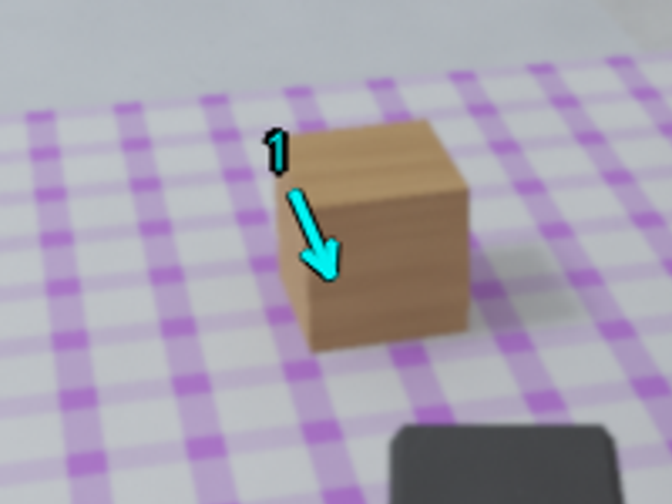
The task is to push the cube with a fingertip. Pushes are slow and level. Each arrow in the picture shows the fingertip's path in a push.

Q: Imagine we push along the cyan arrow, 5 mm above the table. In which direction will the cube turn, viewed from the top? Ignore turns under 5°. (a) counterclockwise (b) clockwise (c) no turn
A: a

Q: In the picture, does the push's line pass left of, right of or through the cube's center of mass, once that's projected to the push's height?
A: Left of it

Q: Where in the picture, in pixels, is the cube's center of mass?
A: (370, 233)

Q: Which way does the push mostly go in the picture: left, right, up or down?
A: down

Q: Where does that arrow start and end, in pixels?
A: From (294, 194) to (330, 273)
